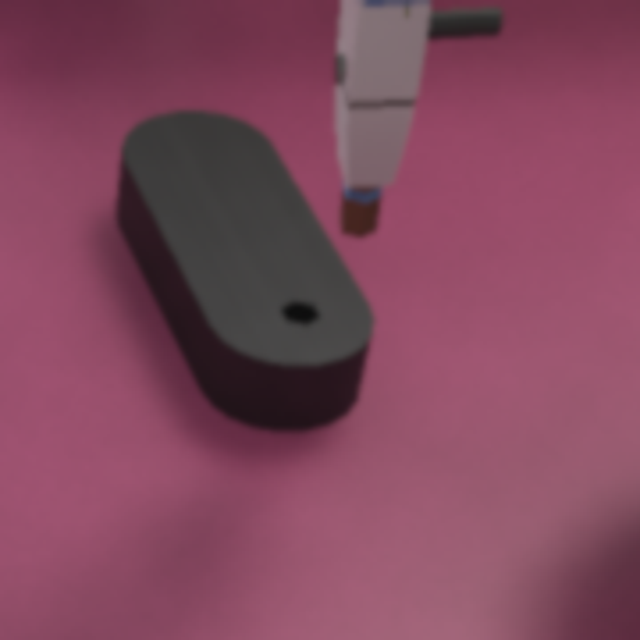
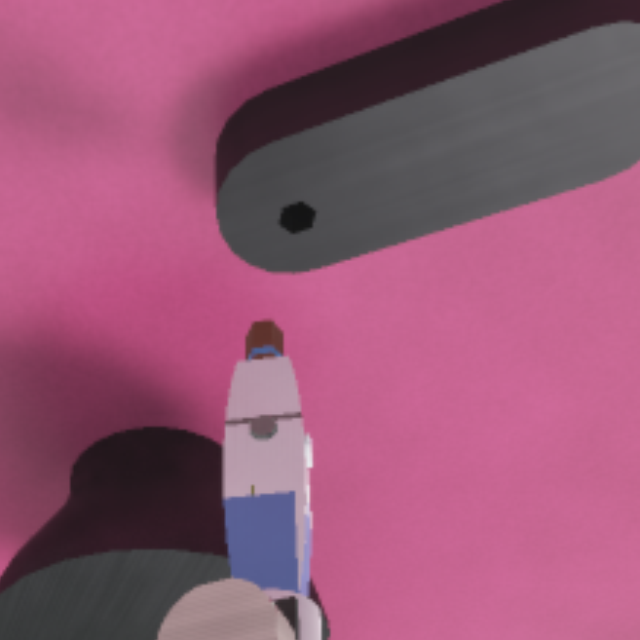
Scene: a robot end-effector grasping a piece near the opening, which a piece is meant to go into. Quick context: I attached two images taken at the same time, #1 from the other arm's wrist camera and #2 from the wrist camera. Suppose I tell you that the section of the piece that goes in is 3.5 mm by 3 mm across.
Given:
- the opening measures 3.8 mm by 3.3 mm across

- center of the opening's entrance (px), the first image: [300, 313]
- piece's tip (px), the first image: [357, 227]
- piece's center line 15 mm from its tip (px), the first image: [377, 67]
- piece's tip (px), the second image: [264, 332]
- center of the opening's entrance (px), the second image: [297, 217]
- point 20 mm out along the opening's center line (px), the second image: [308, 375]
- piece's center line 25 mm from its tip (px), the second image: [268, 542]
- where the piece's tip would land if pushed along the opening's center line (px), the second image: [260, 245]
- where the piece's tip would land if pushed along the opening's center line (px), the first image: [335, 339]
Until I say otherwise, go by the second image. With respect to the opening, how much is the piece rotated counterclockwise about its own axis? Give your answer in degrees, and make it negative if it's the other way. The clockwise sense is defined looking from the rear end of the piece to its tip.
-12
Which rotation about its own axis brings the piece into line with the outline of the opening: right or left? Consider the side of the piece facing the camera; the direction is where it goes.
left
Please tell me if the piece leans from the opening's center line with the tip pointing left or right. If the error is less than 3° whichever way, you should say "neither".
neither
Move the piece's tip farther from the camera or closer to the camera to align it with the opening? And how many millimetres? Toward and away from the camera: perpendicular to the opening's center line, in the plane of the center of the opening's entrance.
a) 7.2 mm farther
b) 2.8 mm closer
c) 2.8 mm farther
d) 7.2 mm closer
b
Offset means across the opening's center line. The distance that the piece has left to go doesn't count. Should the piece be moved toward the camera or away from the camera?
toward the camera
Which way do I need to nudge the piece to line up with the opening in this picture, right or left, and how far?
Right, 3.8 mm
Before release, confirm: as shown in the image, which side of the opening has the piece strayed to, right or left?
Left
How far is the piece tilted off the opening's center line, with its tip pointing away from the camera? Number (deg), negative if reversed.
4
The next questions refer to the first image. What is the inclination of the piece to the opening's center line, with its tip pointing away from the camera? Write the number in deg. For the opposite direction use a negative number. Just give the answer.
2
